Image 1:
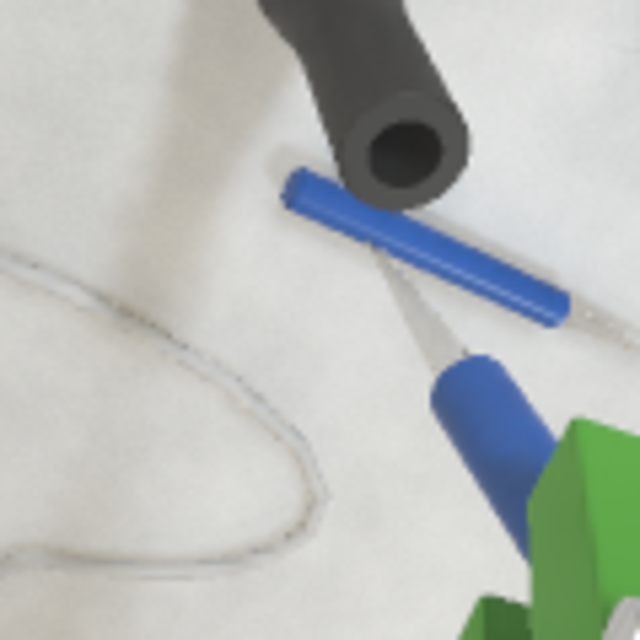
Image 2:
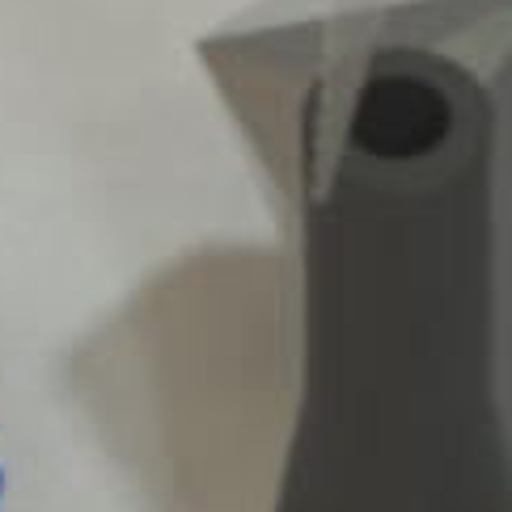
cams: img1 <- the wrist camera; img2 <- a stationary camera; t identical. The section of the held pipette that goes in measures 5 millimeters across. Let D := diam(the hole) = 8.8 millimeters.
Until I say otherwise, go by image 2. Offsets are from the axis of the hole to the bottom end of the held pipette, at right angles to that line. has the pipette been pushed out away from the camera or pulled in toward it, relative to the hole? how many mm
pulled in toward the camera, 9.5 mm

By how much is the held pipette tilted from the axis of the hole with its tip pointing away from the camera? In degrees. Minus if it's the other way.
-0.8

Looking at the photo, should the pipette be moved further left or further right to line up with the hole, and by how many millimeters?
Further right, 6.2 mm

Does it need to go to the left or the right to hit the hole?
right

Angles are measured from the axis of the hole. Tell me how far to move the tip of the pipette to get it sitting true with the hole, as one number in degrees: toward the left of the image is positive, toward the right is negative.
-7.8°

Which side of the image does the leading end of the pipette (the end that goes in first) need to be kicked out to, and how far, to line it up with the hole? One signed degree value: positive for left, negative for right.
-7.8°
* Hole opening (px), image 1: (405, 154)
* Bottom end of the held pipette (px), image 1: (370, 243)
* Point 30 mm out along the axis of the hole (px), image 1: (470, 303)
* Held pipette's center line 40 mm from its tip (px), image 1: (506, 446)
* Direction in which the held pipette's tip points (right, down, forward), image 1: [-0.40, -0.56, 0.73]
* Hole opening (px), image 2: (397, 117)
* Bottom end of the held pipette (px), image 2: (319, 198)
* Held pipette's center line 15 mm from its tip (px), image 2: (343, 75)
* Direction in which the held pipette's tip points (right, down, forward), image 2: [-0.14, 0.63, 0.77]
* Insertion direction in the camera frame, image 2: [-0.01, 0.62, 0.78]
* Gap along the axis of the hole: 0.15 cm
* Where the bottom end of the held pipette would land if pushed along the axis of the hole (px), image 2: (320, 210)
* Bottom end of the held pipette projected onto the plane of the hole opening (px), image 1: (368, 236)

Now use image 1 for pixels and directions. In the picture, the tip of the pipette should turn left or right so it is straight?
right
